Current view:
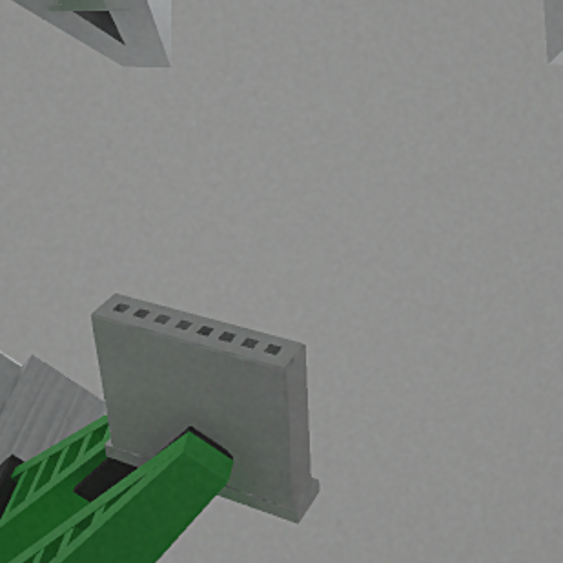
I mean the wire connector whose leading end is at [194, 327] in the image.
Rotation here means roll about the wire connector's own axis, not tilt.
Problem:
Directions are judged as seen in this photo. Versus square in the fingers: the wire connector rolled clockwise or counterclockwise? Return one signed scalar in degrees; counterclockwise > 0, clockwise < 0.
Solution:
-18
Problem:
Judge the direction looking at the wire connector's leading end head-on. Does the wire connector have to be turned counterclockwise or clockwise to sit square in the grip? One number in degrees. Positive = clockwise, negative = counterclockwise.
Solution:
-18
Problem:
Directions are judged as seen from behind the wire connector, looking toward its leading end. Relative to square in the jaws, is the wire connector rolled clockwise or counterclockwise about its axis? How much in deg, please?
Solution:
Counterclockwise, 18°
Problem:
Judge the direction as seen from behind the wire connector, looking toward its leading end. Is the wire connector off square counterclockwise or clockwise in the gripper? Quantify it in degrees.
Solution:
Counterclockwise, 18°
